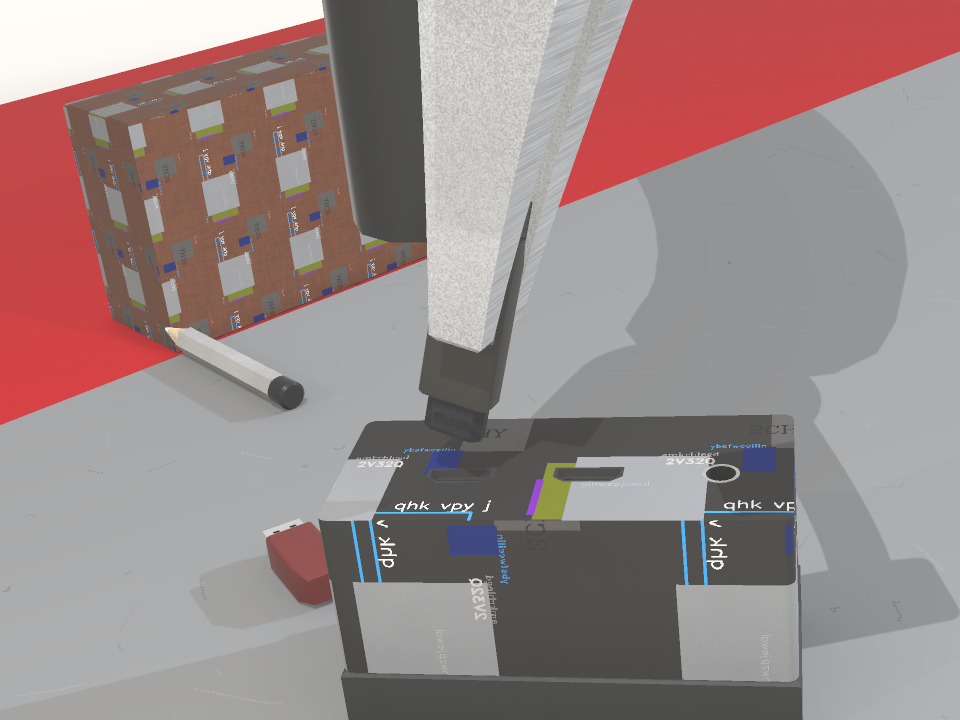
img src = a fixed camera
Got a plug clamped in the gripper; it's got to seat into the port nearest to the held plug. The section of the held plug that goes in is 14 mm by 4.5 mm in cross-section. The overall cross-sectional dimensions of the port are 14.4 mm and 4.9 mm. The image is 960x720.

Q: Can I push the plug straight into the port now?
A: No. Swing the plug's top 15° to the left, pivoting on its tip. Turn it 12° anticlockwise, as seen from its top. Move the plug 1.4 mm further from the camera. Then guide it straight in.
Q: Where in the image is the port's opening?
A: x=460, y=475
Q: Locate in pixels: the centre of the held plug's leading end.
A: x=452, y=432
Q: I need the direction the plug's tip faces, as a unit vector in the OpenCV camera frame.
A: [-0.15, 0.90, 0.41]
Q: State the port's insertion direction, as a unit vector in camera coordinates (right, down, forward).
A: [0.11, 0.90, 0.41]
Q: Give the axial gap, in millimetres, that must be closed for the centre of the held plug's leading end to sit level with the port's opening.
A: 12.0 mm
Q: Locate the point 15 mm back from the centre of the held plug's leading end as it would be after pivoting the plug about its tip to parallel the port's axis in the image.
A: x=444, y=373
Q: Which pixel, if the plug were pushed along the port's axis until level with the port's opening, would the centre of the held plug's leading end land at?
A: x=458, y=478
